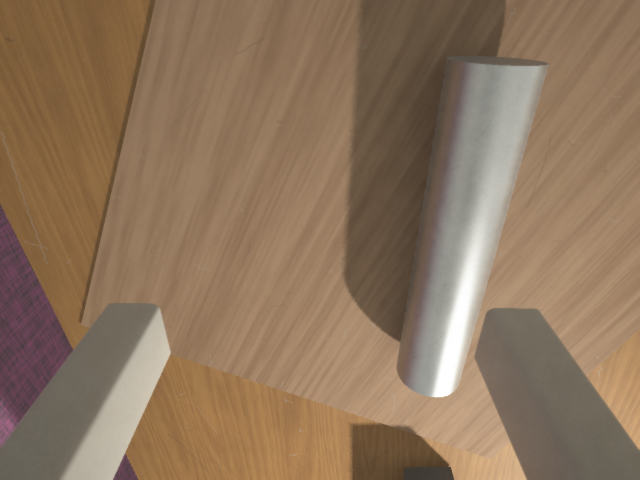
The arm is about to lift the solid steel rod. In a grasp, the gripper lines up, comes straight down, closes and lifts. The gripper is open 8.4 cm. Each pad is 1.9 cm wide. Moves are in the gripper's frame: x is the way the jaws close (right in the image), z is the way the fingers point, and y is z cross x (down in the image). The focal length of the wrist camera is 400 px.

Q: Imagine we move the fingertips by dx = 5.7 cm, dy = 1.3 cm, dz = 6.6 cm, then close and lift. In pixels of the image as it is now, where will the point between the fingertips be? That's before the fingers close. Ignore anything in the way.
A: (456, 248)

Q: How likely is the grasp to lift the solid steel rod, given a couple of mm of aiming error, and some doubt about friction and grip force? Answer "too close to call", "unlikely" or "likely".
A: too close to call

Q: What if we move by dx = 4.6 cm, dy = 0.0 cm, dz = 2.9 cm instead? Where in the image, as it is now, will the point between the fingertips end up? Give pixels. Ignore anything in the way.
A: (461, 271)

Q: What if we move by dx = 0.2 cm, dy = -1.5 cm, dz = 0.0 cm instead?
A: (332, 284)

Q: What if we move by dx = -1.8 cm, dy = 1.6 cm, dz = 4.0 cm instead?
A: (273, 287)
